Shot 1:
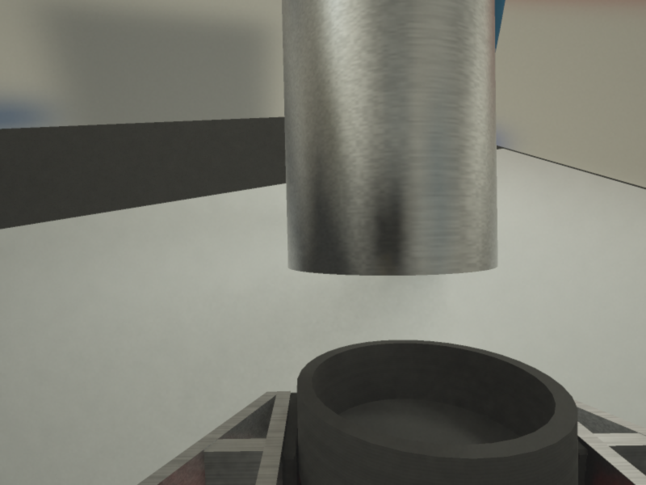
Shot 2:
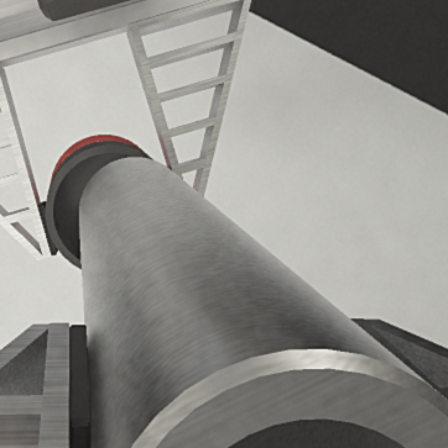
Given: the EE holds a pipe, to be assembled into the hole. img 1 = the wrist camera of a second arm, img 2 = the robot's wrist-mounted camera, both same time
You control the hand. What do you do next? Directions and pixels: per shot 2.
Shift the pipe 4.2 mm to the left and 3.3 mm toward the bottom of the picture. Then push it straight in.
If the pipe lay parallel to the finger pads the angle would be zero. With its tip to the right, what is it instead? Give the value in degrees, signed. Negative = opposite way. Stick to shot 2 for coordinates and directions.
0
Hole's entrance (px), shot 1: (422, 377)
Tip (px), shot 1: (387, 264)
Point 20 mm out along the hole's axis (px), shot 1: (419, 232)
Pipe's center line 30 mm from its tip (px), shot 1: (382, 33)
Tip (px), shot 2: (135, 213)
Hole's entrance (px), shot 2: (111, 211)
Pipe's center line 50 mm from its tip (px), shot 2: (179, 300)
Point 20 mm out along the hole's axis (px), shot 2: (118, 232)
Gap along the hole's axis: 16.0 mm
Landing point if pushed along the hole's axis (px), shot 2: (127, 198)
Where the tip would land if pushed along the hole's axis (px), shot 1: (389, 384)
